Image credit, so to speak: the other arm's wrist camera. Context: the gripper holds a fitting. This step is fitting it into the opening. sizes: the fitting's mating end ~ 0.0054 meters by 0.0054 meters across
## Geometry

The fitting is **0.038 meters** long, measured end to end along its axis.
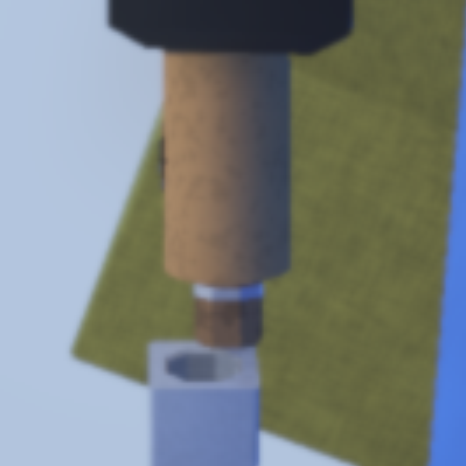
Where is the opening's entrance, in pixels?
(202, 364)
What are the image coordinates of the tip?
(229, 342)
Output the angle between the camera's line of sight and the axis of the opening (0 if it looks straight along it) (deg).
64
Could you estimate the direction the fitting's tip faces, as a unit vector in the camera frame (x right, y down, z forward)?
[0.01, 1.00, 0.10]
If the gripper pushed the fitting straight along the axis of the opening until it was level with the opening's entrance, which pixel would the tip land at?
(229, 356)
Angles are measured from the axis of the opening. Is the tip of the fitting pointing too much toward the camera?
Yes
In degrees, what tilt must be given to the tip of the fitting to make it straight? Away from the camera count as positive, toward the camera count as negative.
+12°
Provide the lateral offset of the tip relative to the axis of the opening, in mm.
2.6
